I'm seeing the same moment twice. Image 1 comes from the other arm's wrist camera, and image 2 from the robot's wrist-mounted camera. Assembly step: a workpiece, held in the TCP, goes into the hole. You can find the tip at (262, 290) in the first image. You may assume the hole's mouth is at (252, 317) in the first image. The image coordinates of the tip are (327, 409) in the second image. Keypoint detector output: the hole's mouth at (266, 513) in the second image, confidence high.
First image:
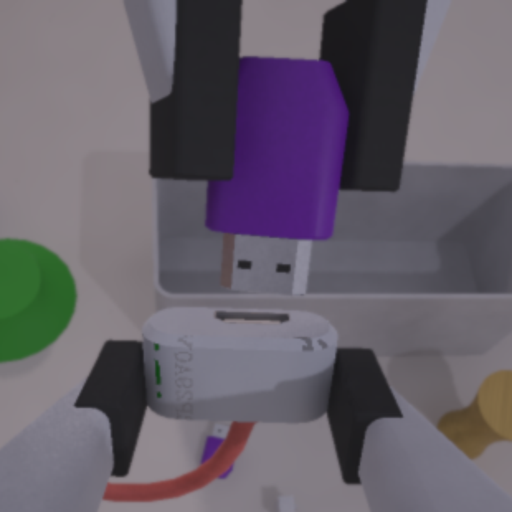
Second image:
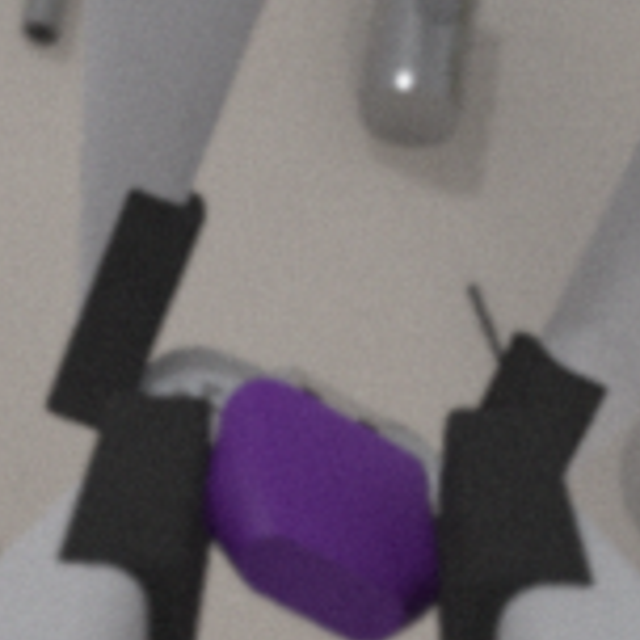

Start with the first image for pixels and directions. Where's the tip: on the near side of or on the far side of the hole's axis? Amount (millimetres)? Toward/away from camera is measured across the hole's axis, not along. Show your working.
The first image: tip at (262, 290), hole at (252, 317)
The second image: tip at (327, 409), hole at (266, 513)
Let g be the gap along the axis, d the offset away from the first image's camera, and s the offset to the right in the first image
s ≈ 1.6 mm
In the first image it looks 4.5 mm out along the axis: 0.92 g + 0.4 d = 4.5
In the second image it looks -8.7 mm out along the axis: 0.34 g + 0.78 d - 0.52 s = -8.7
Solving: g = 11.4 mm, d = -15.1 mm
Answer: 15.1 mm to the near side
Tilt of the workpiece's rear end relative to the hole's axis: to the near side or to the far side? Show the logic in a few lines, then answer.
If it were straight, the workpiece would be seen about 69° from end-on
It's seen about 79° from end-on
Its rear end leans 79 - 69 = 10° to the far side, so its tip points to the near side
Answer: Far side
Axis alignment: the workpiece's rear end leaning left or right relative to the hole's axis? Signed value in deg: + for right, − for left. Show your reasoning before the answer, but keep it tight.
Tip at (262, 290)
30 mm back along its center line: (281, 83)
If it were straight, that would be at (275, 80)
The difference has a component of 6.9 px right
At about 7.17 px/mm, that's 6.9 / 7.17 = 1.0 mm
Its rear end leans asin(1.0 / 30) = 2° that way, so its tip points left
Answer: 2
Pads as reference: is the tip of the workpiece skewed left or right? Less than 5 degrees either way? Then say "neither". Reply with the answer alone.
neither
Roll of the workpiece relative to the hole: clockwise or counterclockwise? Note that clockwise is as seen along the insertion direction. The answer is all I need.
Clockwise
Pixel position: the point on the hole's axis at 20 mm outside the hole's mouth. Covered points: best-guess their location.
(257, 215)
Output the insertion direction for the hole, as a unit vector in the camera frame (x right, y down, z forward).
[-0.03, 0.85, 0.53]
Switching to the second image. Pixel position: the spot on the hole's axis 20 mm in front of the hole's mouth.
(278, 587)
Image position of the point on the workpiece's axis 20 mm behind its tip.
(324, 510)
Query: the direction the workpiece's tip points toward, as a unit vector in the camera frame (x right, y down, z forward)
[0.04, -0.48, 0.88]
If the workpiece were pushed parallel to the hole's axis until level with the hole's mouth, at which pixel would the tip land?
(317, 378)
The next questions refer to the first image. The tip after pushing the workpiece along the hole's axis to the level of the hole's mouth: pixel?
(258, 353)
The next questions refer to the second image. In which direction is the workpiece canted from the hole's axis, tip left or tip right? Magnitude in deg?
8 degrees right
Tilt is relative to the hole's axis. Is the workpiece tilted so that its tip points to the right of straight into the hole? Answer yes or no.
yes
